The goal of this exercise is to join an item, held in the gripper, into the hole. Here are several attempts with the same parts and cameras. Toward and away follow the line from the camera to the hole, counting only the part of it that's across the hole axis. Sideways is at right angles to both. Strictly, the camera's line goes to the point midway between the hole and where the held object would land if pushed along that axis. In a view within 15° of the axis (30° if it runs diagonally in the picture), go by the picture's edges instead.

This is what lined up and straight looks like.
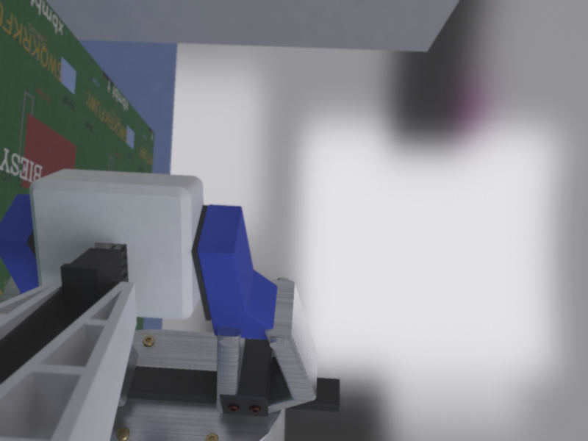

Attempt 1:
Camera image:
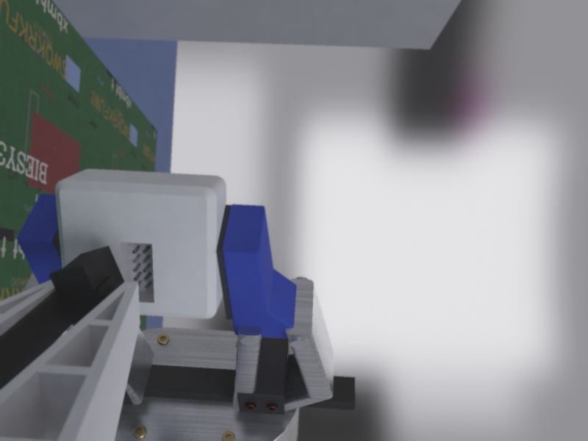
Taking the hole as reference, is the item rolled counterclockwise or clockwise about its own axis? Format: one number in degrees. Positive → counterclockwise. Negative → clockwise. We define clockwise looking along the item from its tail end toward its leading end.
+20
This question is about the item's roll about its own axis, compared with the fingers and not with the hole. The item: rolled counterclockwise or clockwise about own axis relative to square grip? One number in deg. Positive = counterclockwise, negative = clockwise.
+20
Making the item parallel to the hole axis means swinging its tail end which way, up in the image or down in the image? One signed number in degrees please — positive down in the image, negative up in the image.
-1

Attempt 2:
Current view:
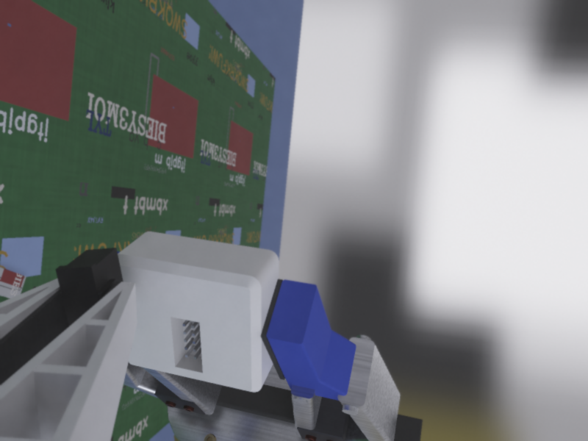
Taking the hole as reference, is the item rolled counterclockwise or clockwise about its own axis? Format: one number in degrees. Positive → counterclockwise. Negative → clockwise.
+8
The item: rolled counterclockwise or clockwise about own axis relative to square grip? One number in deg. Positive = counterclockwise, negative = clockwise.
+8
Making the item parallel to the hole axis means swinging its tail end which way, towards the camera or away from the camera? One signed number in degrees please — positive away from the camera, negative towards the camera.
+15
